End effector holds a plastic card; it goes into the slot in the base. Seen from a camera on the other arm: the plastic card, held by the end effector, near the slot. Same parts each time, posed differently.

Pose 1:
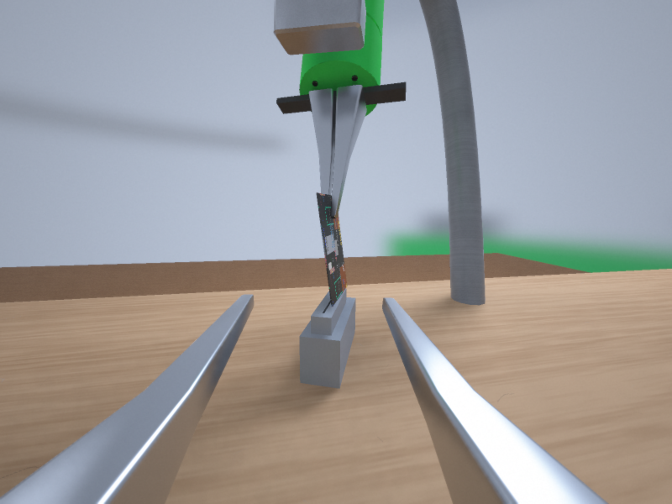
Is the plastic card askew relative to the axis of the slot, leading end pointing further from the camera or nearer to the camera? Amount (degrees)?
Nearer, 1.9°
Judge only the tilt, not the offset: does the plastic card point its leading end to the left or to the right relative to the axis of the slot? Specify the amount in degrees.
Right, 7.7°
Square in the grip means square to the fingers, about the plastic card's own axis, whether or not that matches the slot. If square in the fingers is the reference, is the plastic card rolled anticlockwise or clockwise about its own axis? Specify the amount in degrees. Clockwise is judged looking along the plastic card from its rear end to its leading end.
Clockwise, 0.2°
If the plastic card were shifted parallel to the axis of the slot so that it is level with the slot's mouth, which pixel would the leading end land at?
[340, 298]

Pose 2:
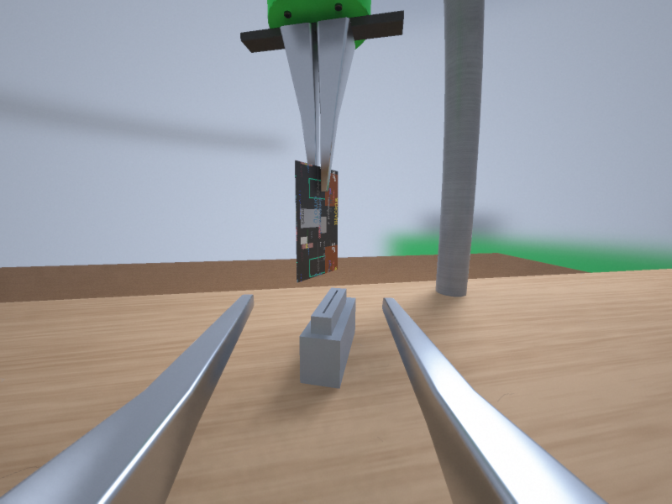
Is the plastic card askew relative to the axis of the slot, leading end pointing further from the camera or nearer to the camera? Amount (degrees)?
Nearer, 1.2°
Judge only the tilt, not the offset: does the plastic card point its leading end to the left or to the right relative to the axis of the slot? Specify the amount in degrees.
Right, 0.1°
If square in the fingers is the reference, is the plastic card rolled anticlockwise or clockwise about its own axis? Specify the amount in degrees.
Clockwise, 21.5°
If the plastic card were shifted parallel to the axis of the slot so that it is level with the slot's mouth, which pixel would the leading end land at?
[319, 301]

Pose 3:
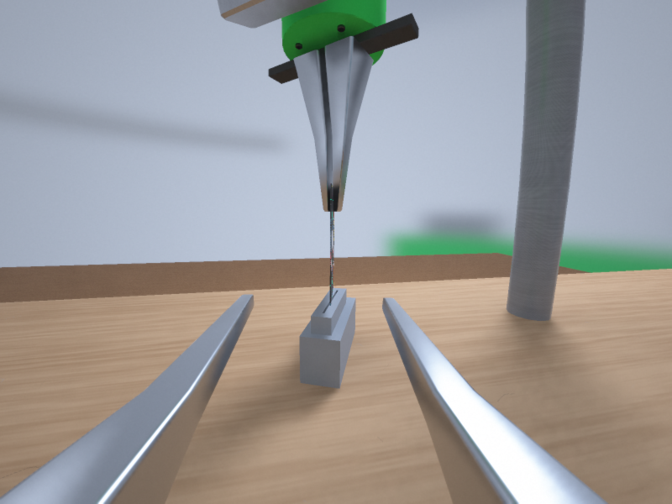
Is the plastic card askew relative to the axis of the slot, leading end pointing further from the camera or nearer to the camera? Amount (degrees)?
0.0°
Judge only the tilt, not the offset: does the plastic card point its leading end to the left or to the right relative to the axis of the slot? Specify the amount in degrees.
0.0°
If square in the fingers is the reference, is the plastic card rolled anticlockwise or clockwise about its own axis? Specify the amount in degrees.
Anticlockwise, 30.4°
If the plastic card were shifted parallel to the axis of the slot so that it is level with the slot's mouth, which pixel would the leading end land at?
[331, 301]
